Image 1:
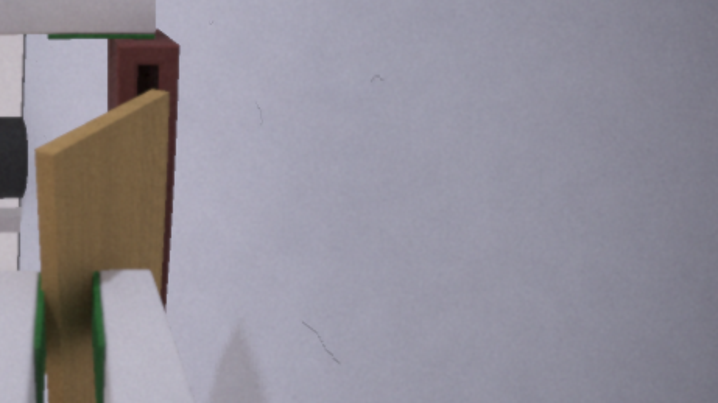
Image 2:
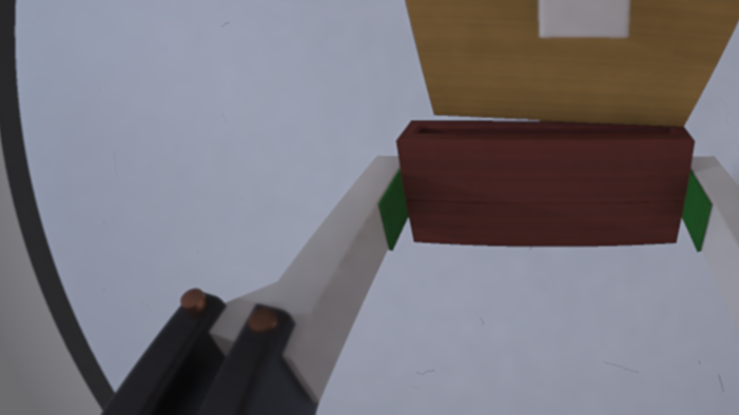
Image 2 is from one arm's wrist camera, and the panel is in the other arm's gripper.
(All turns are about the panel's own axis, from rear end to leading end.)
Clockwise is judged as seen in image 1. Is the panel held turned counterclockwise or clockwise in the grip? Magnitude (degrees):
Counterclockwise, 1 degree
